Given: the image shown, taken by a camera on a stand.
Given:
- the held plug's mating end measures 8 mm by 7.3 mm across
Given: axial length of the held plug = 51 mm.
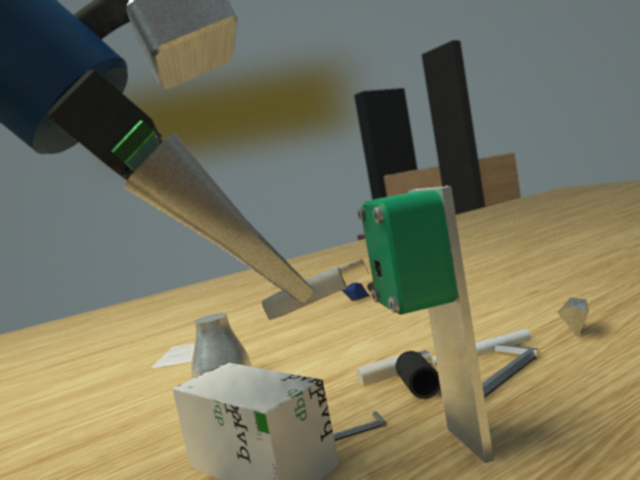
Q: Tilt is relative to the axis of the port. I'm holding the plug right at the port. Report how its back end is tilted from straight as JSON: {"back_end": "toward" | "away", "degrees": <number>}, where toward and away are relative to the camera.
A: {"back_end": "away", "degrees": 17}
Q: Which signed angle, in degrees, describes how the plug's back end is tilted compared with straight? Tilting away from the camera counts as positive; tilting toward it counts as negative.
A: +17°
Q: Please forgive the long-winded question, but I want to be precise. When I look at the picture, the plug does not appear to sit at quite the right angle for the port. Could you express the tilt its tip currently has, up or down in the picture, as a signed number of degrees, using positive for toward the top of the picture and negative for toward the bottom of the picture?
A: +11°
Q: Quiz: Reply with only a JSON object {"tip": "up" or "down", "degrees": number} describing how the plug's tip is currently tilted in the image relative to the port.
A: {"tip": "up", "degrees": 11}
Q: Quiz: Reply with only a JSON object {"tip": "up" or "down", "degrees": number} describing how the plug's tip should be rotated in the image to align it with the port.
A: {"tip": "down", "degrees": 11}
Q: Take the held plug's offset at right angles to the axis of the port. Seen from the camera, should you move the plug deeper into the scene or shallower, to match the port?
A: Shallower
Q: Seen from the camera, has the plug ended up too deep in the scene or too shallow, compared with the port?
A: Too deep
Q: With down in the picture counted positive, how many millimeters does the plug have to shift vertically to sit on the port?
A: 2.3 mm
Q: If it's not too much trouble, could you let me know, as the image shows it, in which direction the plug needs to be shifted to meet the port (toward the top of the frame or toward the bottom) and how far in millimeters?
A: Toward the bottom of the frame, 2.3 mm
